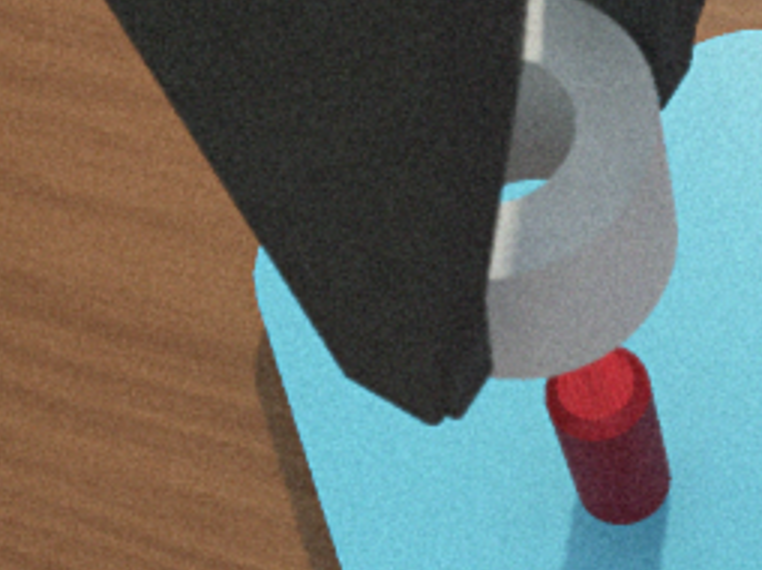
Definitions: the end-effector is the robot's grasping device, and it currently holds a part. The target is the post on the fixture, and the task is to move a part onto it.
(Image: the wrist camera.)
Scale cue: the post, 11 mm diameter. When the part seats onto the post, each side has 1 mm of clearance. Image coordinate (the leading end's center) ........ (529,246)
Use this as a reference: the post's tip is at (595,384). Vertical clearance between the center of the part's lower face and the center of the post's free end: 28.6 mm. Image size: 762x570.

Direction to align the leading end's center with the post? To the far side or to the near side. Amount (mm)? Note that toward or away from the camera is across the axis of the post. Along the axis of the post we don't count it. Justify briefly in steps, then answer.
Leading end at (529,246), post at (595,384)
Gap along the axis ≈ 28.6 mm
Pushed straight on, it lands at (577,394)
Its miss has a component of 4.5 px to the near side
Scale that way ≈ 8.87 px/mm
Offset = 4.5 / 8.87 = 0.5 mm
=> Far side, 0.5 mm

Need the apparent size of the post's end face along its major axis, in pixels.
77 px

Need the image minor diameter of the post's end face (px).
69 px

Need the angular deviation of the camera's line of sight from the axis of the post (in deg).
28 degrees

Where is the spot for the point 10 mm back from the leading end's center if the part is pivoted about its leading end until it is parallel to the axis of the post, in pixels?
(509,180)
